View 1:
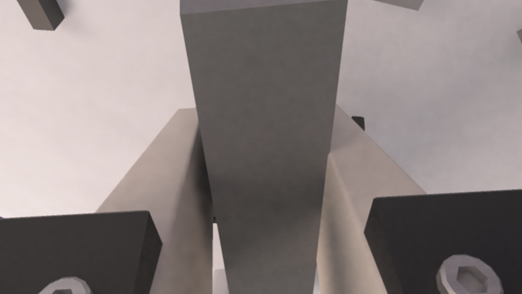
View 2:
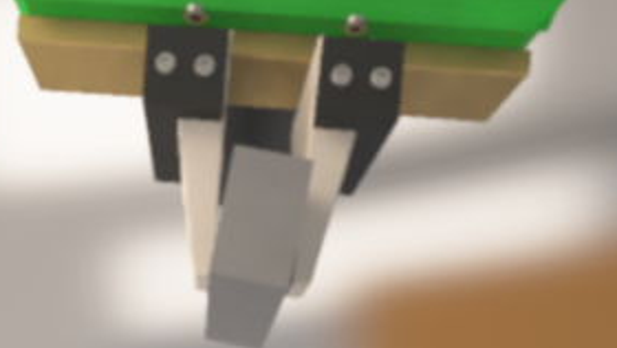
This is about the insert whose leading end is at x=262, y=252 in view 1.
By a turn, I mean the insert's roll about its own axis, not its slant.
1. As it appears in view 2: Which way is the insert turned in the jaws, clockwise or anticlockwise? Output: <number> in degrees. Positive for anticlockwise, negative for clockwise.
-7
